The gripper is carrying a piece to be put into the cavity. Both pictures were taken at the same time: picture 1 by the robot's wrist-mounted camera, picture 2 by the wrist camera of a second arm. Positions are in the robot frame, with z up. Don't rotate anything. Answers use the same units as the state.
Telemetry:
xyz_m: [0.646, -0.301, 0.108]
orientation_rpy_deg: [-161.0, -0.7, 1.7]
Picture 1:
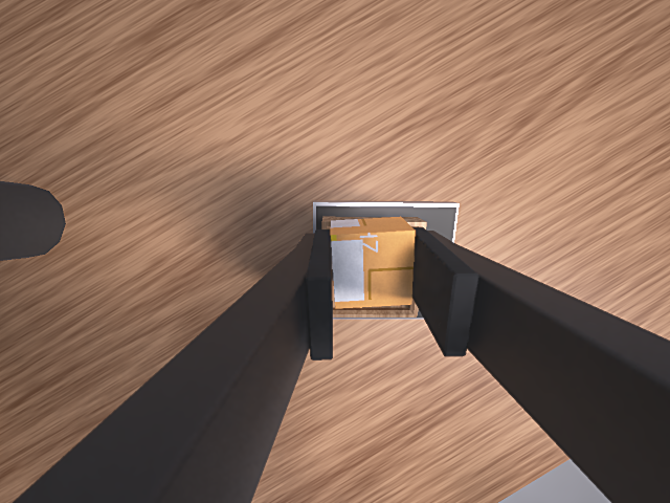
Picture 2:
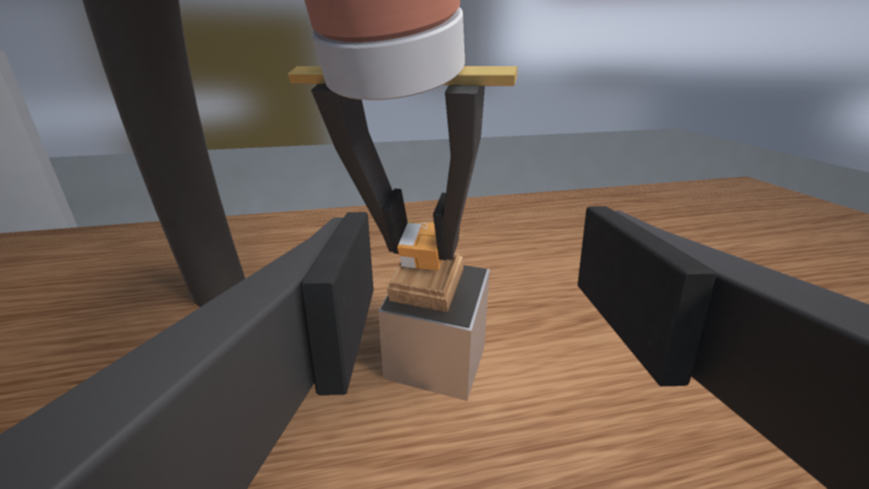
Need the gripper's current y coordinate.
-0.301 m
